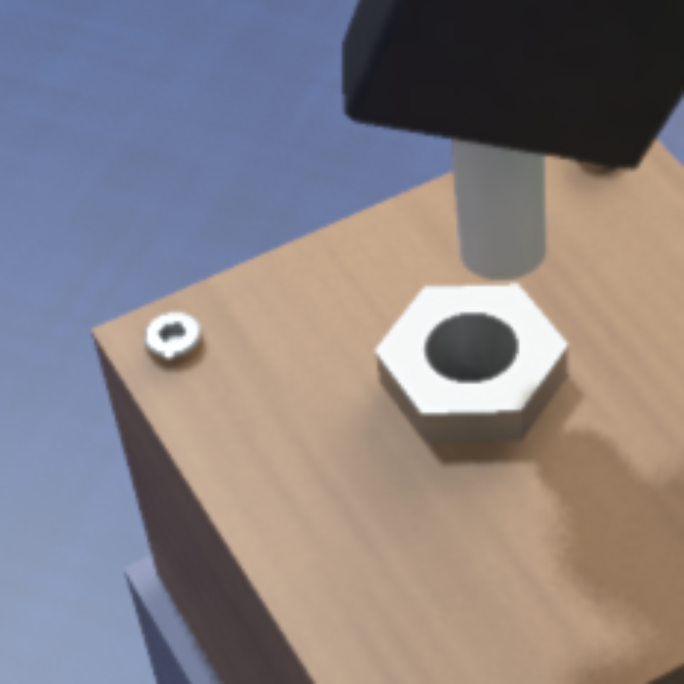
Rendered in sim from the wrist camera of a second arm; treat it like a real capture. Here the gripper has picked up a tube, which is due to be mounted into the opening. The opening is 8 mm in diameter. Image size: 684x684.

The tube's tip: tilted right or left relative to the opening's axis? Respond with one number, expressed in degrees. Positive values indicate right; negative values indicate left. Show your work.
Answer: Tip at (502, 248)
10 mm back along its center line: (498, 155)
If it were straight, that would be at (498, 155)
The difference has a component of 0.0 px left
At about 13.29 px/mm, that's 0.0 / 13.29 = 0.0 mm
Its top leans asin(0.0 / 10) = 0° that way
So: 0
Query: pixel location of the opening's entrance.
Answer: (471, 347)
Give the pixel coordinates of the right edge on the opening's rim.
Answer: (519, 344)
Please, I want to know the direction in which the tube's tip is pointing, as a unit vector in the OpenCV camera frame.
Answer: [0.05, 0.64, 0.76]
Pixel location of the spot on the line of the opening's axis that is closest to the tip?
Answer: (464, 249)
